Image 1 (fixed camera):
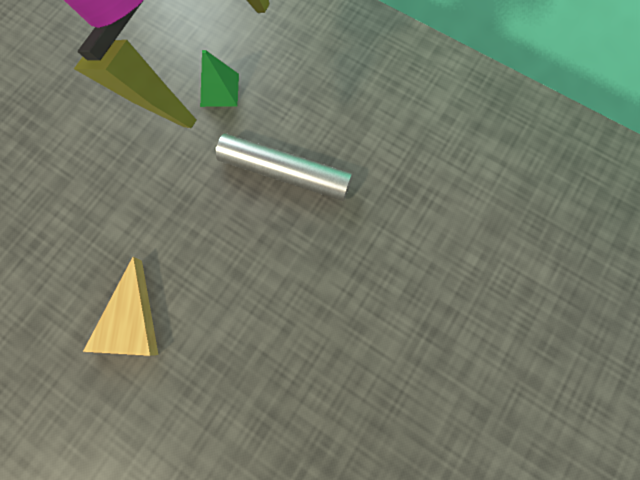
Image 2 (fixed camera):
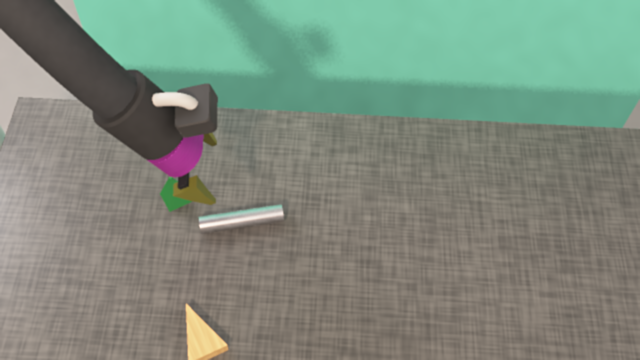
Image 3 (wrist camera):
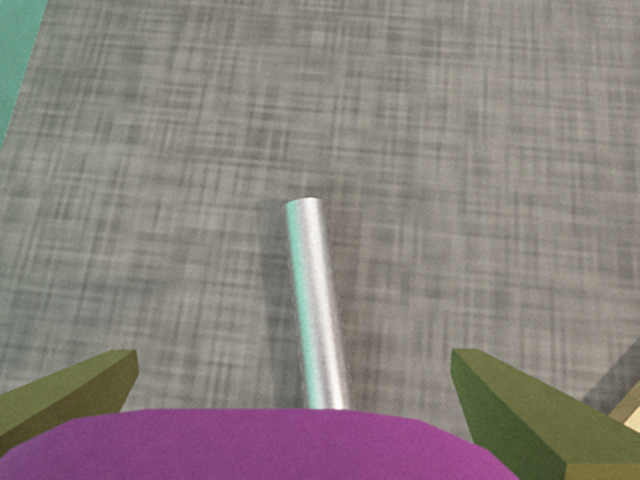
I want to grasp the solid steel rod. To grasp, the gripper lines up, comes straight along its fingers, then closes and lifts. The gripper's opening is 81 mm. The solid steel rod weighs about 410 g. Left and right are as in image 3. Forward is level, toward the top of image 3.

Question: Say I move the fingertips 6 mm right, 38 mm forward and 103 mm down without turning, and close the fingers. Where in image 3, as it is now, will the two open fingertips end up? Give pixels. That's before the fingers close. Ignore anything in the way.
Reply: (240, 284) and (404, 283)

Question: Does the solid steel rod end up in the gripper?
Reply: No

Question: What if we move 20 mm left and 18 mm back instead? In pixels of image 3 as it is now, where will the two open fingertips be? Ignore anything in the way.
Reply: (53, 433) and (376, 433)

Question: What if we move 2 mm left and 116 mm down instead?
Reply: (227, 364) and (390, 363)

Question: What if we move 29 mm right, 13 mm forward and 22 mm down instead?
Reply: (261, 320) and (524, 319)

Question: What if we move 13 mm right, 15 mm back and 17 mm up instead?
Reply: (158, 432) and (539, 432)

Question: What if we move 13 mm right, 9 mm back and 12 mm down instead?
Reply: (198, 393) and (490, 392)

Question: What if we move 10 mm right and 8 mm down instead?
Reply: (187, 361) and (481, 360)
